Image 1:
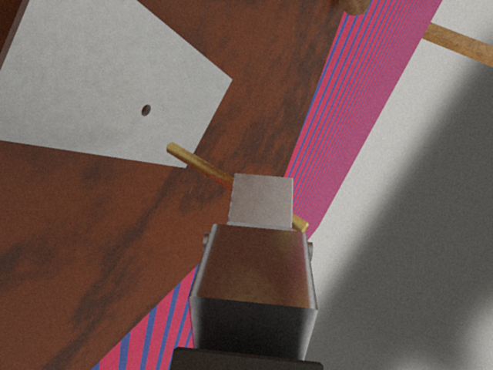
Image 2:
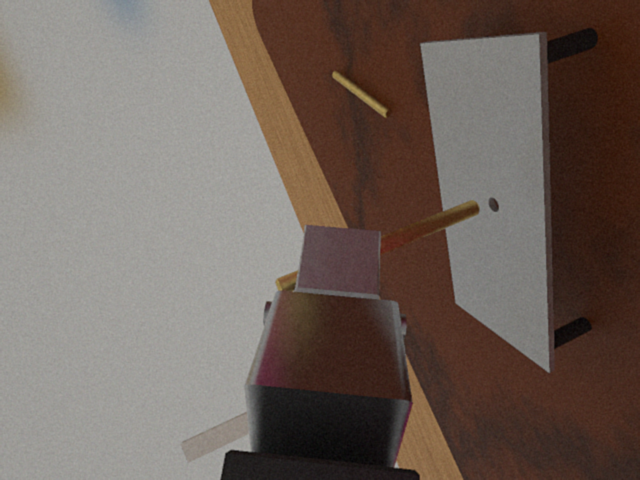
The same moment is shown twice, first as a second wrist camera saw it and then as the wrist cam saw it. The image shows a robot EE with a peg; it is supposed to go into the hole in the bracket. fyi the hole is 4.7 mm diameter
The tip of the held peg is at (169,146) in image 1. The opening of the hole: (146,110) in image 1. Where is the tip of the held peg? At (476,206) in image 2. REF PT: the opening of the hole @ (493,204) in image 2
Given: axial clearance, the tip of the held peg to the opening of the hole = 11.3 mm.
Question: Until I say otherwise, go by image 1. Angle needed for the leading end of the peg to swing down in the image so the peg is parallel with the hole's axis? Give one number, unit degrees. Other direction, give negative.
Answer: -1

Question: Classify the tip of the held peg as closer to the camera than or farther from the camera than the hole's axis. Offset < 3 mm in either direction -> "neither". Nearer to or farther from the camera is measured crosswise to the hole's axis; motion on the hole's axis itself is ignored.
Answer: Farther

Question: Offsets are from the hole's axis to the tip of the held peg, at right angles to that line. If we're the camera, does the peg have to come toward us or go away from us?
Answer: toward us
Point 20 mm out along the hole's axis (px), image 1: (188,136)
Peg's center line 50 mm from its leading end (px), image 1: (285,216)
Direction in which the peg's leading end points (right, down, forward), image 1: [-0.81, -0.49, 0.32]
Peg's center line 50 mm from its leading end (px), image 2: (306,276)
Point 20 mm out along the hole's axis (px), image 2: (435,228)
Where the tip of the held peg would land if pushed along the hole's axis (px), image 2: (510,192)
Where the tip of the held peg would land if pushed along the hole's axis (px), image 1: (146,132)

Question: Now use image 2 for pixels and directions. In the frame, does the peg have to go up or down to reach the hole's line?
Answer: It has to go down in the frame.

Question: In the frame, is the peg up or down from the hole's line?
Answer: It's up from the line in the frame.
